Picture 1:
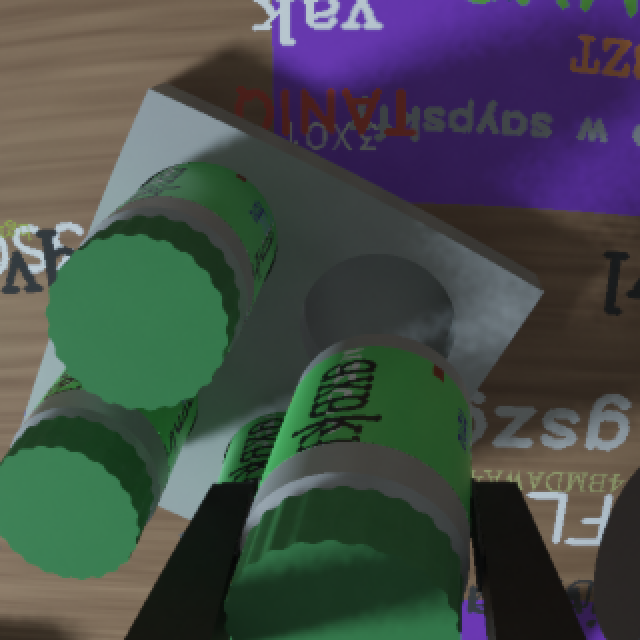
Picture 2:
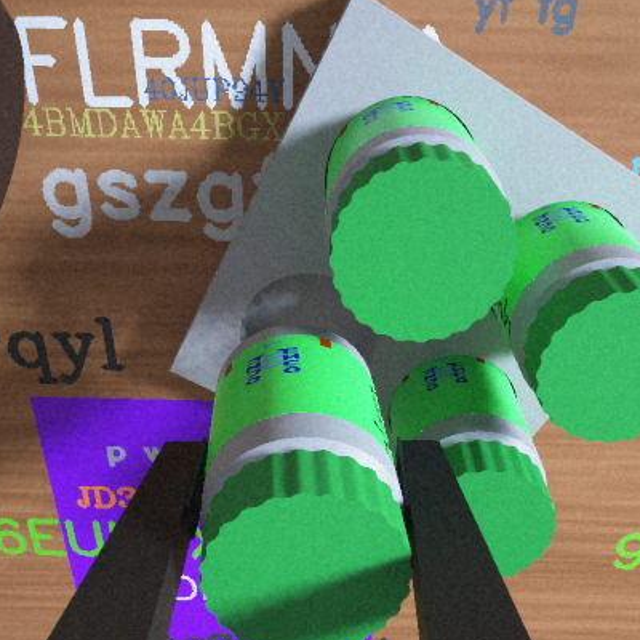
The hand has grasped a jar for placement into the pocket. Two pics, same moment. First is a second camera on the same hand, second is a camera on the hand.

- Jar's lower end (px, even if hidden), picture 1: (383, 409)
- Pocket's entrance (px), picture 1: (377, 327)
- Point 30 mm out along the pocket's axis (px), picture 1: (374, 384)
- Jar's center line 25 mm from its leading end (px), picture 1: (369, 481)
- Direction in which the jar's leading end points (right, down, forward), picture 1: [0.10, -0.59, 0.80]
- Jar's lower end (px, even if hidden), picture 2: (294, 393)
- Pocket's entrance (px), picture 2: (308, 339)
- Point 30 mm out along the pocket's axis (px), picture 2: (304, 395)
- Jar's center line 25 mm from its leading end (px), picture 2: (298, 452)
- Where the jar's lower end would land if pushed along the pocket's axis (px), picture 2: (300, 328)
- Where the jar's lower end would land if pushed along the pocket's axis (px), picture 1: (386, 340)

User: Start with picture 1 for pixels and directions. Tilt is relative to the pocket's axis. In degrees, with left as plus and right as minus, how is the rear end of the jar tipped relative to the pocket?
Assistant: +4.4°

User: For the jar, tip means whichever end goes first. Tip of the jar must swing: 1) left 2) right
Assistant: 1

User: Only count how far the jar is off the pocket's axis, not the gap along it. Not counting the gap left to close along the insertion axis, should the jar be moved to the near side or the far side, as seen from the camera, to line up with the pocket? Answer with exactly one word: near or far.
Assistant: near

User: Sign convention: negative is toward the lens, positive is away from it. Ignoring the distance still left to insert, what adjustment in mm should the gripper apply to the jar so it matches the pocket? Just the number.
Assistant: -3

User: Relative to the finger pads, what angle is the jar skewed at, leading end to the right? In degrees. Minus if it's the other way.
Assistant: 4.5

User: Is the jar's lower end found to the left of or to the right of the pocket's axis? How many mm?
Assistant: 2 mm right

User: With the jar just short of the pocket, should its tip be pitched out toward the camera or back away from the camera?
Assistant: Back away from the camera

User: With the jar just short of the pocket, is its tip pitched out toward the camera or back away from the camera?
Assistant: Out toward the camera
